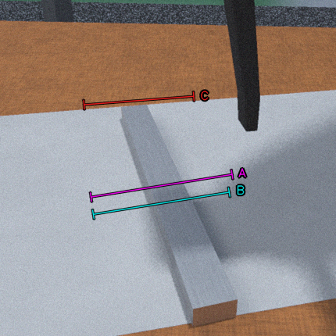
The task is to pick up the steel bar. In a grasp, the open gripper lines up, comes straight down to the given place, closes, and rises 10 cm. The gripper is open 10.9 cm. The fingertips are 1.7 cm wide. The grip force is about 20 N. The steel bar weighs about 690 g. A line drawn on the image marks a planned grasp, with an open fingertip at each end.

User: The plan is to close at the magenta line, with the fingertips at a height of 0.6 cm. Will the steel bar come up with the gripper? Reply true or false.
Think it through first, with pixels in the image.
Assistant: Open fingertips: [91, 197] and [232, 174]
Way in: clear.
The fingers overlap it by 0.8 cm from their tips.
Width at the pads: 2.4 cm
Once gripped, the pads press on it head-on.
Weight: about 690 g
Center of mass: [163, 183], 0.1 cm horizontally from the middle of where it's gripped
The pads can hold that.
Answer: true
